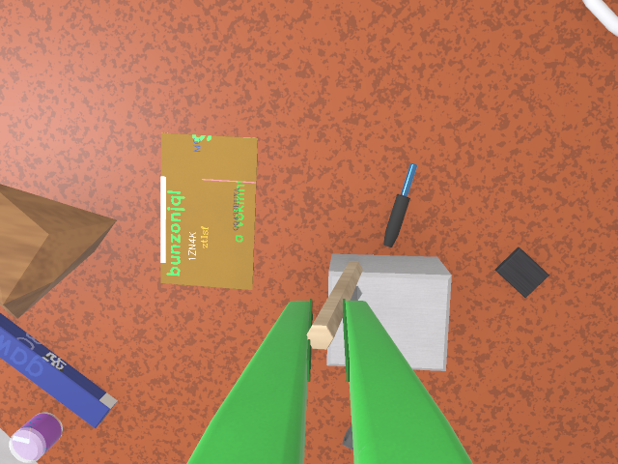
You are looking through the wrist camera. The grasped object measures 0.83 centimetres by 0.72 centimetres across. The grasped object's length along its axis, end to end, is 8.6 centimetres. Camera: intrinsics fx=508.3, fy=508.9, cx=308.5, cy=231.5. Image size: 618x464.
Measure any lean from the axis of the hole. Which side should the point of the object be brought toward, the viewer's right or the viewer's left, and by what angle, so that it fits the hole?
The viewer's left, 7°
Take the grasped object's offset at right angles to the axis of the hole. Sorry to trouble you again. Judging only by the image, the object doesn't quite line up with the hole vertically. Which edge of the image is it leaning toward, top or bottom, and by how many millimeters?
Top, 14.9 mm
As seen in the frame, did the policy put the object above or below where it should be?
Above
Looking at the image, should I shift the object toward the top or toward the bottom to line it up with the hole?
Shift it toward the bottom of the image.
